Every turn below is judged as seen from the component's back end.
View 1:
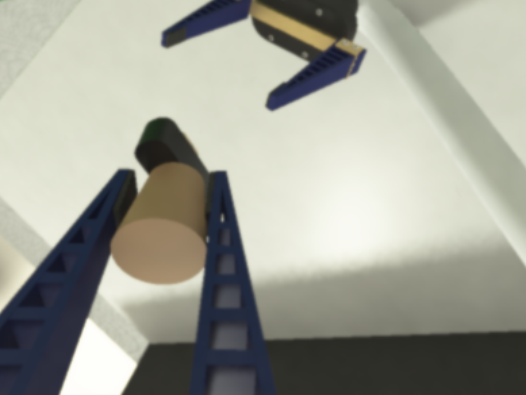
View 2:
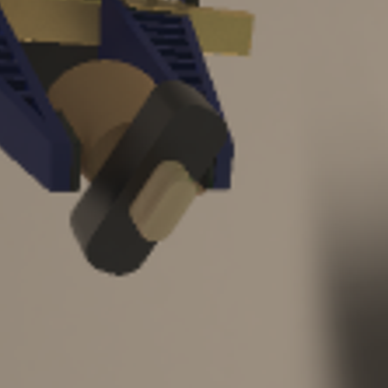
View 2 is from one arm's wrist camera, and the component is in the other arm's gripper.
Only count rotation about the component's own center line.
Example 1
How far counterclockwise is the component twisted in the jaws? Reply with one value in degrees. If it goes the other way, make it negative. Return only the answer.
27.6

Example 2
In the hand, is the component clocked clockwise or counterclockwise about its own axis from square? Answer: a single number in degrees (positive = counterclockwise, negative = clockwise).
27.6
